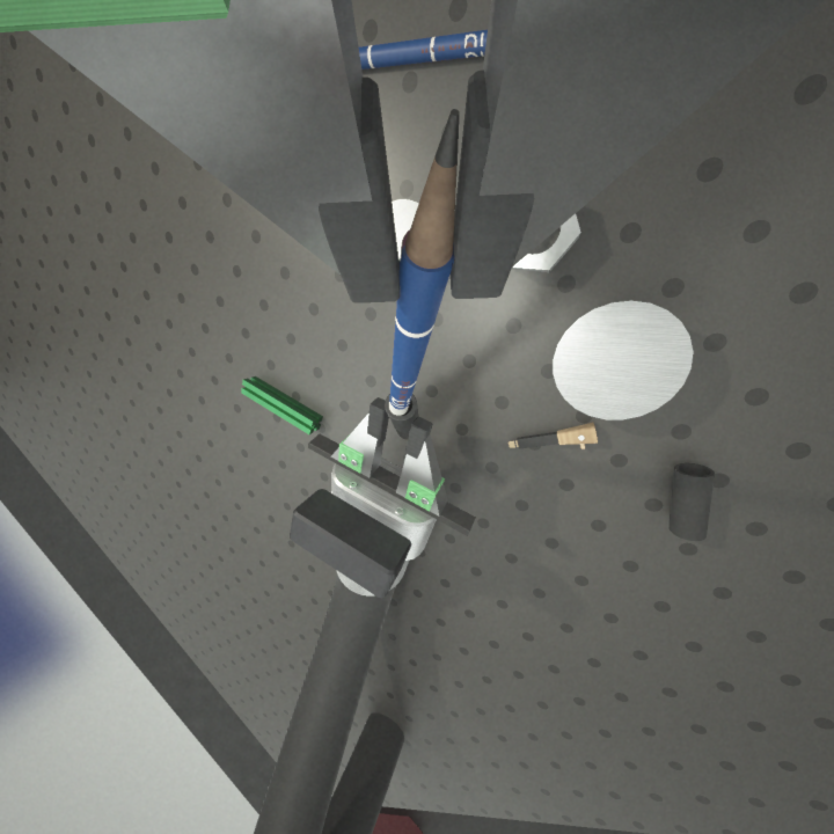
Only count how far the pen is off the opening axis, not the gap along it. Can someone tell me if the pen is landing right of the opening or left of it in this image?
It's landing left of it.
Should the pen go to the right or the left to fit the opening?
It should go to the right.
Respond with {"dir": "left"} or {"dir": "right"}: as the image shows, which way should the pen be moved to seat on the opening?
{"dir": "right"}
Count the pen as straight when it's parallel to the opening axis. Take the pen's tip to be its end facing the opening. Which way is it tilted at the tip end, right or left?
left
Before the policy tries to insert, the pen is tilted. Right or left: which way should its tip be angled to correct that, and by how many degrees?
Right, 7 degrees
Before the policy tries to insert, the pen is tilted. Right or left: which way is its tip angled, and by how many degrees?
Left, 7 degrees
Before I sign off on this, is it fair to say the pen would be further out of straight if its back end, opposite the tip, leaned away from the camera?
No
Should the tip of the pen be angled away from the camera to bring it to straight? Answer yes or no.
no
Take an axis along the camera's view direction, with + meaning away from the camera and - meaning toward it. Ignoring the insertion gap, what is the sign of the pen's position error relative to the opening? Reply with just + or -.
-
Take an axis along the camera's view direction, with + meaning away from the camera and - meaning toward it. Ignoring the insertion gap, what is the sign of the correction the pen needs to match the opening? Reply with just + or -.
+
